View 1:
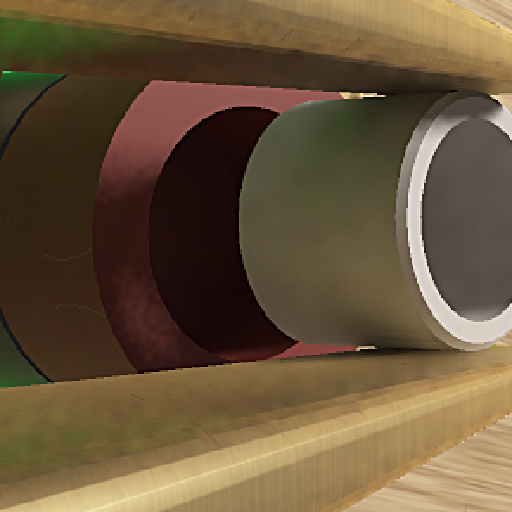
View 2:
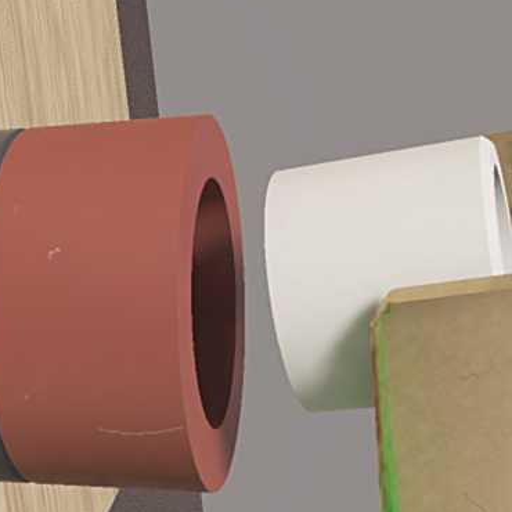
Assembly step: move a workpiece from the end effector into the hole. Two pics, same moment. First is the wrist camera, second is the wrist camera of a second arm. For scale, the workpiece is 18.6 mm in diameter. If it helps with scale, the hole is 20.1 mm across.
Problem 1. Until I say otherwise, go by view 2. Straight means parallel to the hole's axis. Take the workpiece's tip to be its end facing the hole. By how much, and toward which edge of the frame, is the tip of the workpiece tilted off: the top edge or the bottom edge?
6° toward the bottom edge
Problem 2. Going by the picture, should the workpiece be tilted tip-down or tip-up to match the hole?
tip-up
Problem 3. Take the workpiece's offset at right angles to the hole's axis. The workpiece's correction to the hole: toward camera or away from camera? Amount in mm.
Away from camera, 1.5 mm.
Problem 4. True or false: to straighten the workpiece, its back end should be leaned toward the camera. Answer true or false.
false
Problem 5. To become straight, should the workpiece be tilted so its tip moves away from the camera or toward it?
It should be tilted so its tip moves toward the camera.
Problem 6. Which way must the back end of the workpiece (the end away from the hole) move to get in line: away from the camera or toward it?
Away from the camera
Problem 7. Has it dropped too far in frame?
No
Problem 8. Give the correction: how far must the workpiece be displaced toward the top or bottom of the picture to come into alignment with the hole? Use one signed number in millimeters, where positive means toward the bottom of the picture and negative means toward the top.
+0.9 mm
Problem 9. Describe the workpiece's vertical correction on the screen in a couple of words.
Move it down
